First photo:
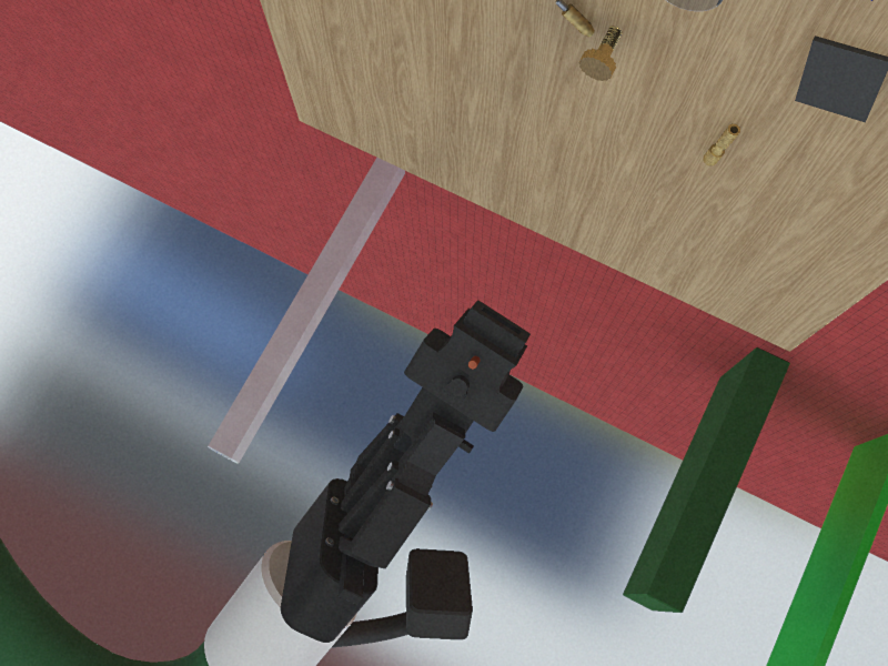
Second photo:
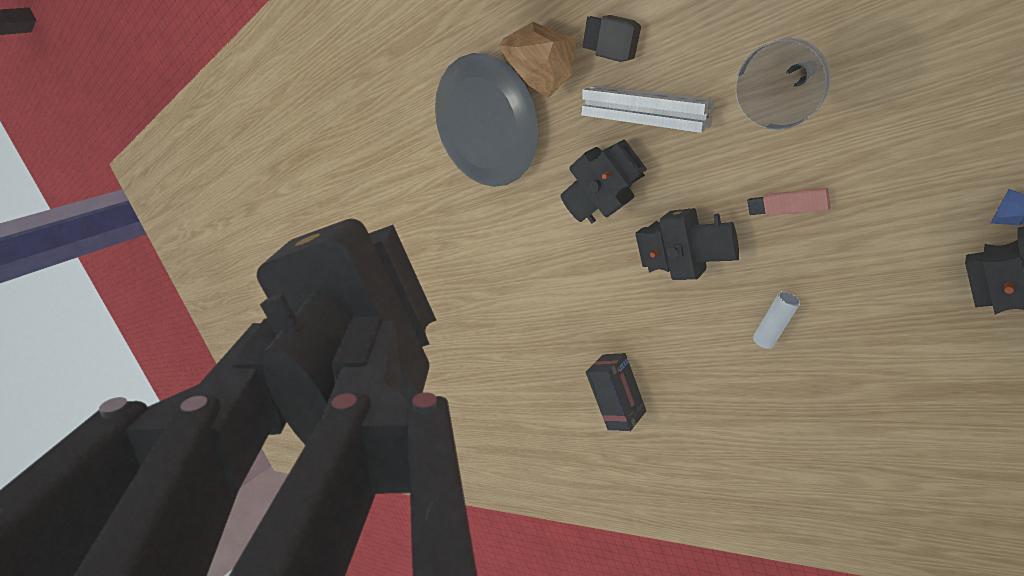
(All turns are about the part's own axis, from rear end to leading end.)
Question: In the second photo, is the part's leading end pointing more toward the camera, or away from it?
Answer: away
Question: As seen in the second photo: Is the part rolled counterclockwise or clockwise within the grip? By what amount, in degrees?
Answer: counterclockwise, 19°
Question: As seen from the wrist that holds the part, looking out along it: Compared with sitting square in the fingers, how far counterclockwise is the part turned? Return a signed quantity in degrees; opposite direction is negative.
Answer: 19
